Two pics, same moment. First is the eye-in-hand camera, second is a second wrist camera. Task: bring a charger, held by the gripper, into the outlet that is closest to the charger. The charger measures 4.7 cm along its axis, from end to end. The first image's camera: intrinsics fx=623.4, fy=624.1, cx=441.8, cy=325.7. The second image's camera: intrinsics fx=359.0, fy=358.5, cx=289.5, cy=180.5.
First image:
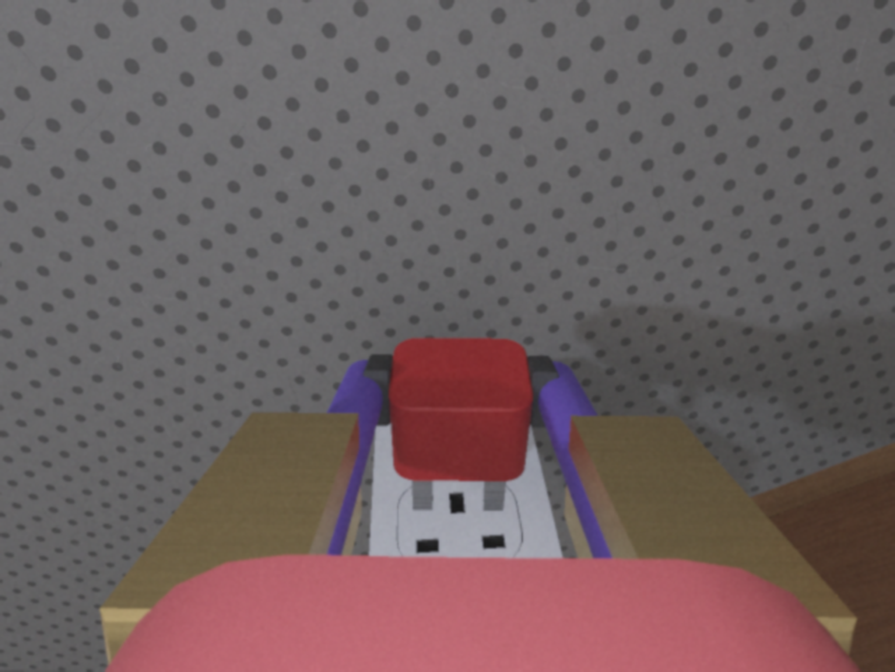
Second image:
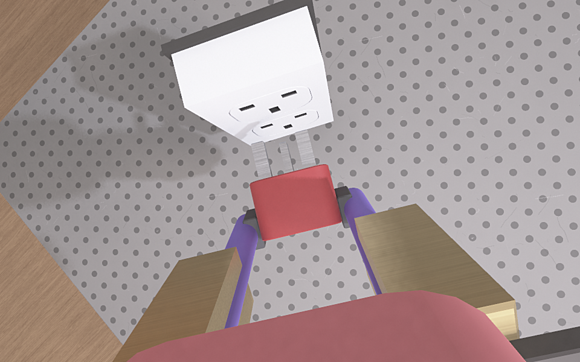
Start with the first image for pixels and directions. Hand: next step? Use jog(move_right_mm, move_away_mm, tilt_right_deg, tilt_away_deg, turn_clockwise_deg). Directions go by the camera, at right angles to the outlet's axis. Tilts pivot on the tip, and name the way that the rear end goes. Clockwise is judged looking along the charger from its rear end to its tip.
jog(0.0, 0.0, -2, 0, -4)
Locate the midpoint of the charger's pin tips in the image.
[457, 482]
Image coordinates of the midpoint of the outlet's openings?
[458, 520]
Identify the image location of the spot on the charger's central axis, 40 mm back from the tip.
[460, 389]
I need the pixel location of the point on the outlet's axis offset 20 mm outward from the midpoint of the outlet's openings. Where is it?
[457, 480]
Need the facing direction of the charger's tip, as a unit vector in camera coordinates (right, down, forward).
[0.00, 0.82, 0.58]
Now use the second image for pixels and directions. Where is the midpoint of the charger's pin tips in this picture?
[281, 140]
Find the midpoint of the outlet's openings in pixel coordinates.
[271, 106]
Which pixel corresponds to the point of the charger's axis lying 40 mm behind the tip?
[300, 216]
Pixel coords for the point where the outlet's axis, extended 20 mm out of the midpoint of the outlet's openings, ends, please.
[282, 142]
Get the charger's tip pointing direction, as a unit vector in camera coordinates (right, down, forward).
[-0.24, -0.97, 0.10]
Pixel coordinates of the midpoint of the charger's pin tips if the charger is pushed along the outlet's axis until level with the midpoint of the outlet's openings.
[271, 106]
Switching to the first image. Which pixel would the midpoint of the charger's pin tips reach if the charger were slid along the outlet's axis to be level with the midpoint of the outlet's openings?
[458, 520]
